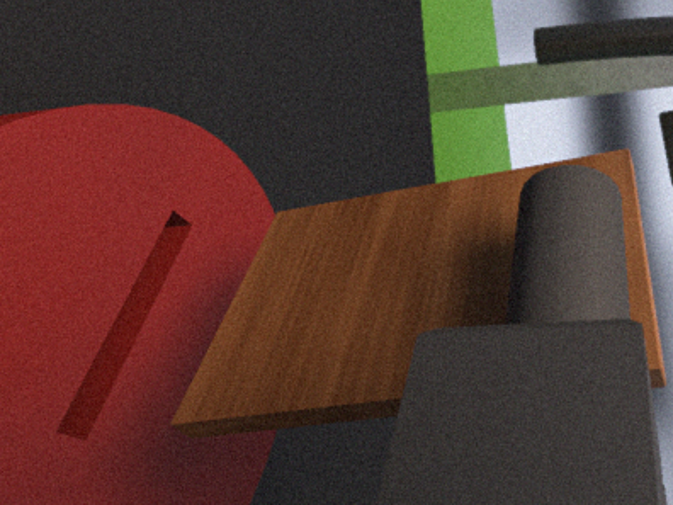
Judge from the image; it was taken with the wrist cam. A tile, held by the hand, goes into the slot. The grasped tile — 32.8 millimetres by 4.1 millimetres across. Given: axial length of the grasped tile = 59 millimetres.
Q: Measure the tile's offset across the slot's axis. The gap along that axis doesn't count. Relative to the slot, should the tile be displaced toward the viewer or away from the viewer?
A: Away from the viewer
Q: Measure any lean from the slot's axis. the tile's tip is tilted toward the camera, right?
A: no
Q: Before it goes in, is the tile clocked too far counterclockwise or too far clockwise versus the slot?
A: clockwise
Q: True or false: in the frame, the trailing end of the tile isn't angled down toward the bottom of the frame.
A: True
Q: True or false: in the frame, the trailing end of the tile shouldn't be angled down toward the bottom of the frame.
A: False
